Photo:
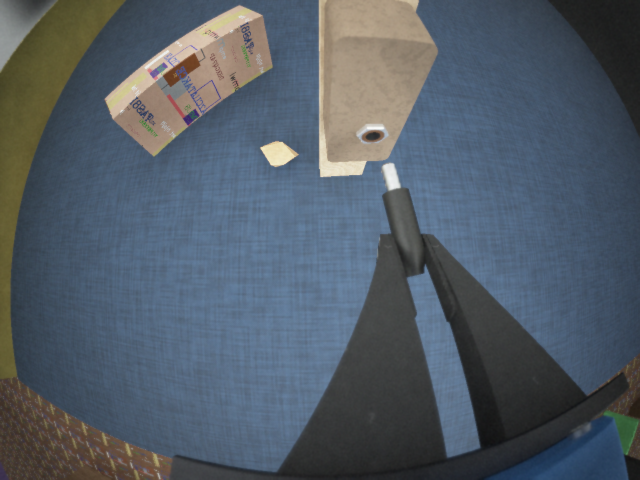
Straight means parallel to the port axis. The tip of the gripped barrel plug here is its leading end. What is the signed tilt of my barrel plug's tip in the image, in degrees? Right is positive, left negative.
-6°
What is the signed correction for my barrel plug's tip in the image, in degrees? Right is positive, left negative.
6°
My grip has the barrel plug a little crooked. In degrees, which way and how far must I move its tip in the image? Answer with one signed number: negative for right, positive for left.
-6°
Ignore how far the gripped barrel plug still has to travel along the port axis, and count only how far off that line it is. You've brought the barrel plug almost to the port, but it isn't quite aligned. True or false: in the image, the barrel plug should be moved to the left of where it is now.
True
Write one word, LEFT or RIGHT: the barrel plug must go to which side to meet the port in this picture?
LEFT
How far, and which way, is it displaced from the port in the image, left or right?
3.2 mm right
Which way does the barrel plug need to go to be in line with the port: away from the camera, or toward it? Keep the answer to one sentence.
It needs to go away from the camera.
